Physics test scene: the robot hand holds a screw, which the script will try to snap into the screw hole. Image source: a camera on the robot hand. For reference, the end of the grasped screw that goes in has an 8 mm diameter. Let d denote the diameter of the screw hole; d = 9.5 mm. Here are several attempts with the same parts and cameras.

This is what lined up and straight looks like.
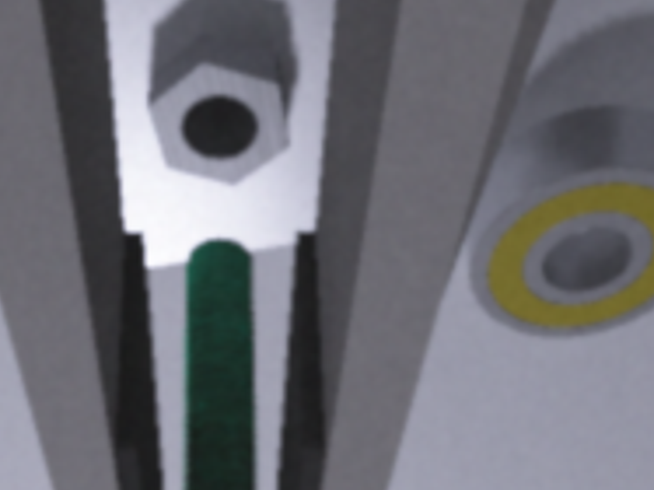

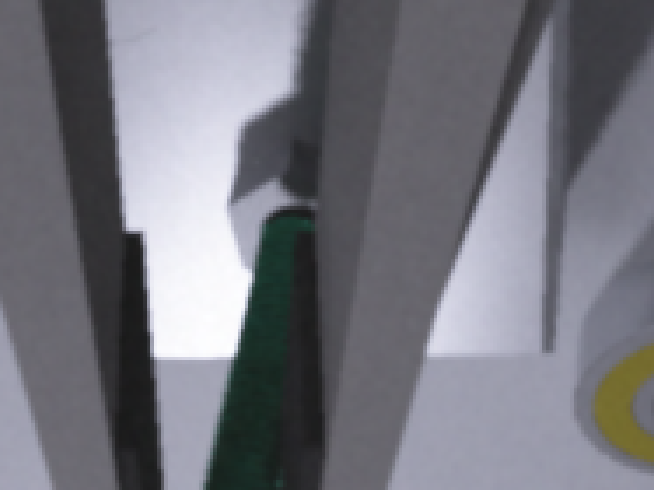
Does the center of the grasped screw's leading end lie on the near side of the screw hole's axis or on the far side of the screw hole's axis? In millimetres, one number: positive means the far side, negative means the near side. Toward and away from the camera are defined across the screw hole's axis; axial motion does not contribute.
-3.6
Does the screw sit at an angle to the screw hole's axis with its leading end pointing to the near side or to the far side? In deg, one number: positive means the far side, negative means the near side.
-10
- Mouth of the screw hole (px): (300, 237)
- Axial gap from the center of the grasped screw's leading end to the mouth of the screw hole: 4.1 mm

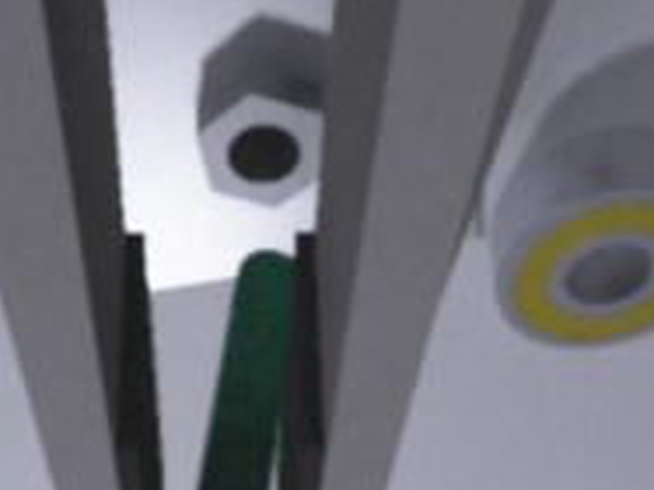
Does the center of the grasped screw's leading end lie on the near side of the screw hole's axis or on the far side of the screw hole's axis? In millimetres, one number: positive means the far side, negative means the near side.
-4.0
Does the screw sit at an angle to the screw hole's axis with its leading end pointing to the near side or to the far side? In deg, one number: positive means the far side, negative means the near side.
4
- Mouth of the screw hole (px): (263, 155)
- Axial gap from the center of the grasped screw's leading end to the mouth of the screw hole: 23.3 mm

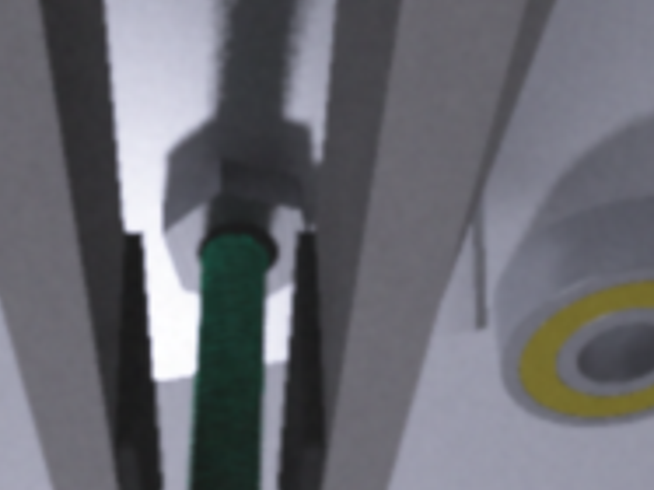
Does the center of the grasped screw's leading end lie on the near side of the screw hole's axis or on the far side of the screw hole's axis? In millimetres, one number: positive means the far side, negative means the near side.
0.0
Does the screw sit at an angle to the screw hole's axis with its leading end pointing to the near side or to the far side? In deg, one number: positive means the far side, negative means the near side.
-1
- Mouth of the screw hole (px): (238, 253)
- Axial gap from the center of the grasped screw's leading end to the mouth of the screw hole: 0.8 mm

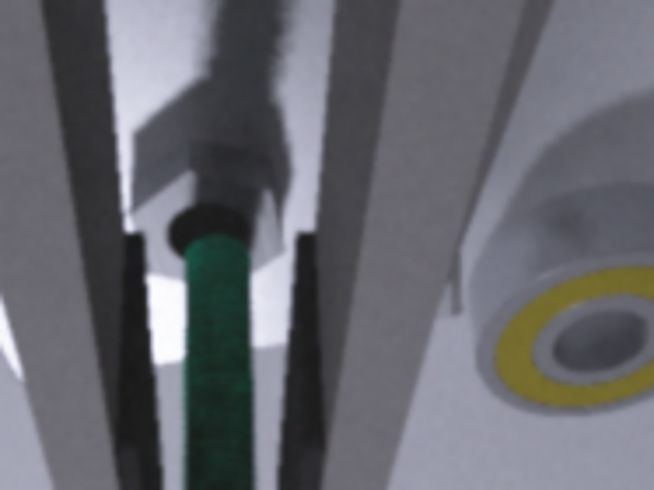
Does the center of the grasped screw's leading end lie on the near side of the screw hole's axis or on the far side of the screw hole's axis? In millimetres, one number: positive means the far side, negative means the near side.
3.4
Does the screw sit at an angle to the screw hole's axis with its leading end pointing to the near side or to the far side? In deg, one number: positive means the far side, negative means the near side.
-1
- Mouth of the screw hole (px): (208, 235)
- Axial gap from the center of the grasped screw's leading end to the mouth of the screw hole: 0.2 mm

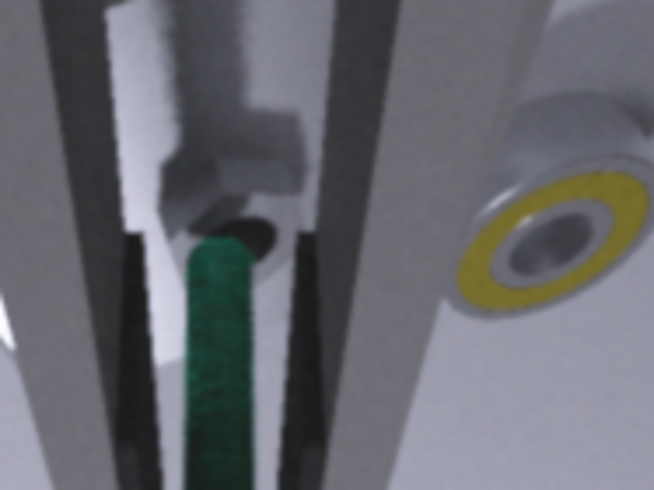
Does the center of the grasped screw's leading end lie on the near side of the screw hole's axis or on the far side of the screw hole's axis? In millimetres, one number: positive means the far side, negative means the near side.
-2.5
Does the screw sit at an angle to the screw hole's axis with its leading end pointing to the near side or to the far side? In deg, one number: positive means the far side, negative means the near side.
9
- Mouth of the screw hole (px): (239, 245)
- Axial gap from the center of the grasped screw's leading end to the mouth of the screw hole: 3.0 mm

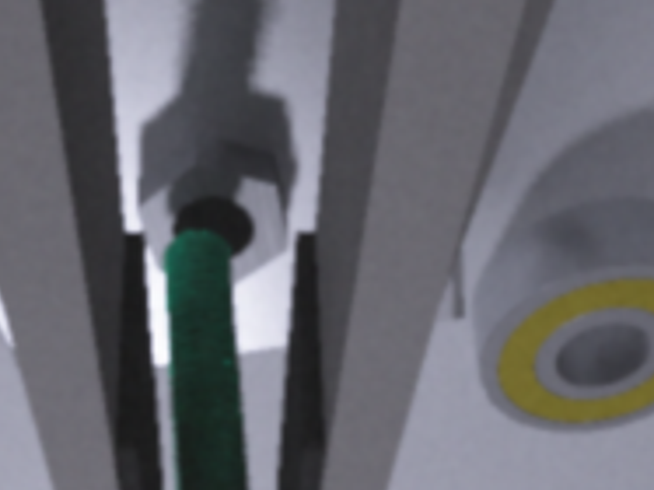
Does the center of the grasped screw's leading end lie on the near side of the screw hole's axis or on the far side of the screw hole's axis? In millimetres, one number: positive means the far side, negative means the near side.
0.9
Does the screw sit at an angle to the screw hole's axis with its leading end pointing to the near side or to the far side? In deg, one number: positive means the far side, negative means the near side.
-5
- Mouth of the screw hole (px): (213, 230)
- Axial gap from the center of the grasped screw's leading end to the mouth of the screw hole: 2.9 mm

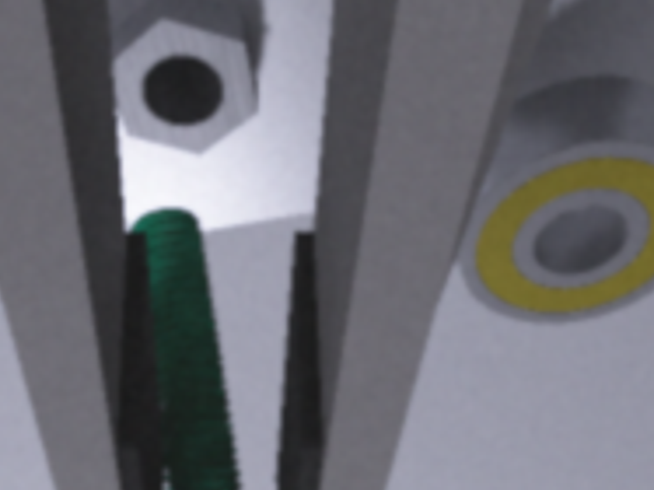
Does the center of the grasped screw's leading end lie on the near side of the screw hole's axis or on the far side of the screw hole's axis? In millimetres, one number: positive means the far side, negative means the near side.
0.1
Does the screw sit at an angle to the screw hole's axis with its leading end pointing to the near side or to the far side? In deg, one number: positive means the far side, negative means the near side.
-15
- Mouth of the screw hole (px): (182, 91)
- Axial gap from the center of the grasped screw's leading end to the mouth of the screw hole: 20.2 mm
